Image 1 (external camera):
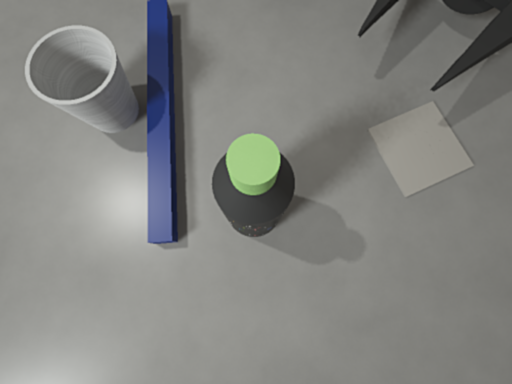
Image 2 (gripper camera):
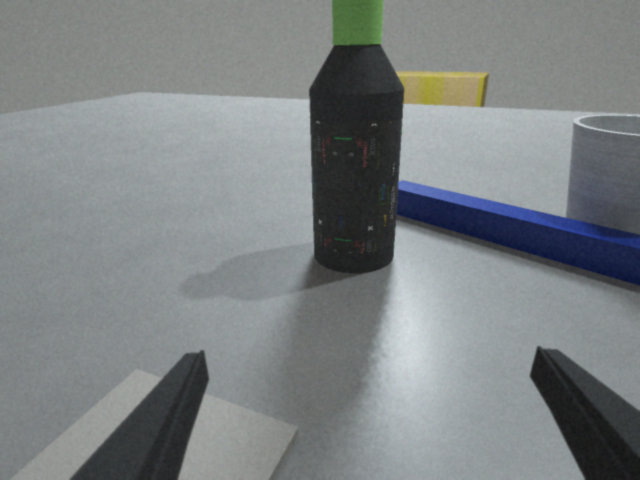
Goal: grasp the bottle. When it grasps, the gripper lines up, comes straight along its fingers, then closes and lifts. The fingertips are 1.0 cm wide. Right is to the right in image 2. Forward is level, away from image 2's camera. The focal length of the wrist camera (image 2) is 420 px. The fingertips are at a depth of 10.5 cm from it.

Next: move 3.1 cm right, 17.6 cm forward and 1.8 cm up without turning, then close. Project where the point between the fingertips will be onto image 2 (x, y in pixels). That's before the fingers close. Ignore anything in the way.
(390, 134)

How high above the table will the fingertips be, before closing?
8.4 cm

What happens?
A finger hits the bottle on the way in.
